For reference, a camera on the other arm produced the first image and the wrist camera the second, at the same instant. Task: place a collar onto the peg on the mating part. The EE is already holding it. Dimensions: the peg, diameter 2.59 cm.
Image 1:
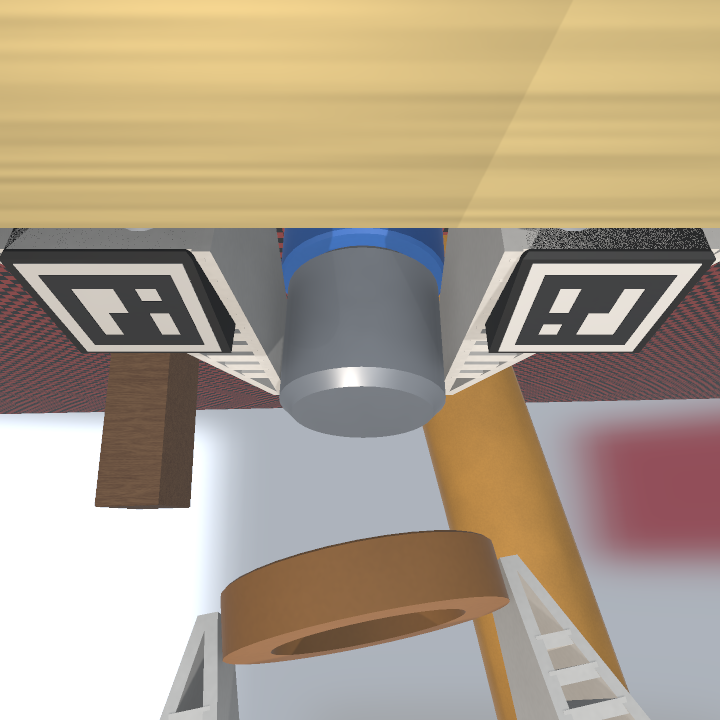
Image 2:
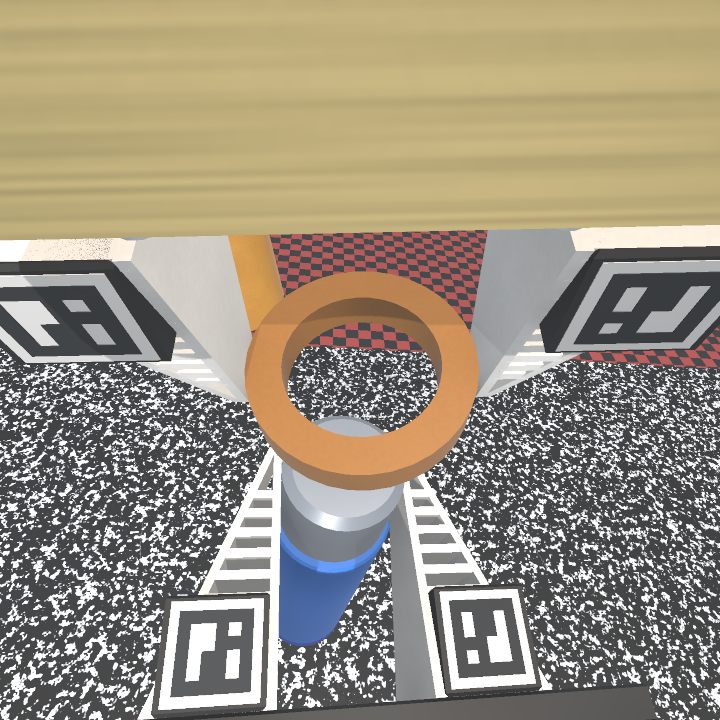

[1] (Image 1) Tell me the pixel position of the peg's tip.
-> [362, 414]
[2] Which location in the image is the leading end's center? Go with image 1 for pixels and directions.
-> [360, 573]
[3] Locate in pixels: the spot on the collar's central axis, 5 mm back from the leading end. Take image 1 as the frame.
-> [366, 610]
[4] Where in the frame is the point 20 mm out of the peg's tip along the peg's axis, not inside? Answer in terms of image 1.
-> [361, 550]
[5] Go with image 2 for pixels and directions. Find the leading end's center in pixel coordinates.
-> [362, 383]
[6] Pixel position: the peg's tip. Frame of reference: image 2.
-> [345, 465]
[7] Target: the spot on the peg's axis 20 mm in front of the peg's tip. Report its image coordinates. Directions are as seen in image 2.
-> [360, 416]
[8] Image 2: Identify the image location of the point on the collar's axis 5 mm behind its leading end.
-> [362, 370]
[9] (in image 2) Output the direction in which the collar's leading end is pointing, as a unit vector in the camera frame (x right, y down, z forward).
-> [0.01, 0.52, 0.85]
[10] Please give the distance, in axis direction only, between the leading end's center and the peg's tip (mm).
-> 22.4
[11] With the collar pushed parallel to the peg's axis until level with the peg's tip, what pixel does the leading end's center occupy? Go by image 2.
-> [345, 442]
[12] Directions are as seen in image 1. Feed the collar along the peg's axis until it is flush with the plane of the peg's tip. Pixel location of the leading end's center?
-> [361, 426]
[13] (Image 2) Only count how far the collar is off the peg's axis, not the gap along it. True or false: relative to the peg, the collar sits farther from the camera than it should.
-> True
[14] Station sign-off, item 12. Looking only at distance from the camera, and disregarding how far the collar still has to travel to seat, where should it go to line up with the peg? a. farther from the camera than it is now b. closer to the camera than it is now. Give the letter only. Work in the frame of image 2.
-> b
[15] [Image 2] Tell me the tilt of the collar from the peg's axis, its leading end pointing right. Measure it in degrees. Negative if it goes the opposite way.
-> 8
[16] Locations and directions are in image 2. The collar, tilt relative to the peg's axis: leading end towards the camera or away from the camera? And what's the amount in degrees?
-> 8° away
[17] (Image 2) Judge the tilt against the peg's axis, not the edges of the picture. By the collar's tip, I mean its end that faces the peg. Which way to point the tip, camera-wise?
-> Toward the camera.
